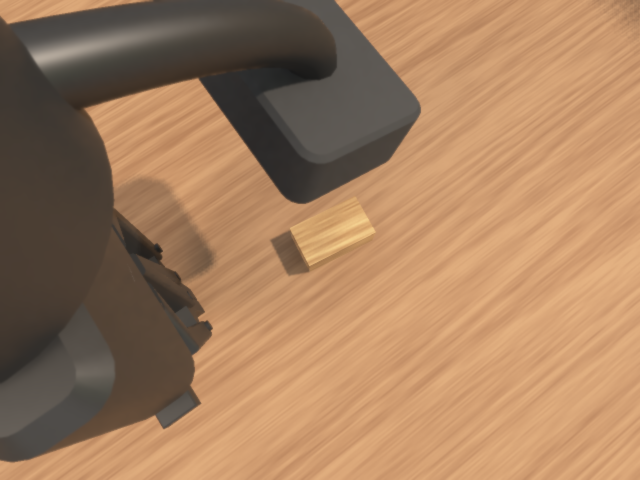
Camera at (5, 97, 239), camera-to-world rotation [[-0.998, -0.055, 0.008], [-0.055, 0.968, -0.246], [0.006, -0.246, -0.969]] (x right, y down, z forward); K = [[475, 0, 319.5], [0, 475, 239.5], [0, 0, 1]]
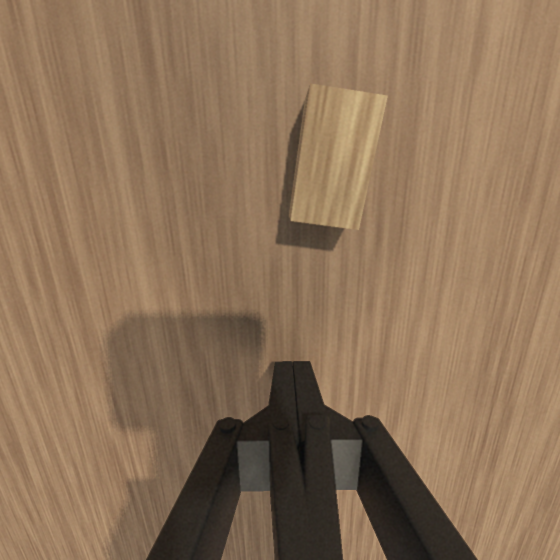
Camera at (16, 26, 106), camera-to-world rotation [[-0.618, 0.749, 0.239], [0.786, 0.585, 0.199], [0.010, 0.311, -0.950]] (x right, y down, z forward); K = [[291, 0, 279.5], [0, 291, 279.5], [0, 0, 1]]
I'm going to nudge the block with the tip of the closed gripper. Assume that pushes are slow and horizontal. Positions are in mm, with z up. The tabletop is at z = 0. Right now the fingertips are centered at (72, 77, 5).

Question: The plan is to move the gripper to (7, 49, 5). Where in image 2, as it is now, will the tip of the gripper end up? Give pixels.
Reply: (348, 207)

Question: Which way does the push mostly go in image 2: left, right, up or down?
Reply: up

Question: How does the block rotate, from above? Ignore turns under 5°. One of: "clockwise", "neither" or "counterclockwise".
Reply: counterclockwise

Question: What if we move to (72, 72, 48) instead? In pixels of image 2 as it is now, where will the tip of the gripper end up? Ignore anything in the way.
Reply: (284, 472)
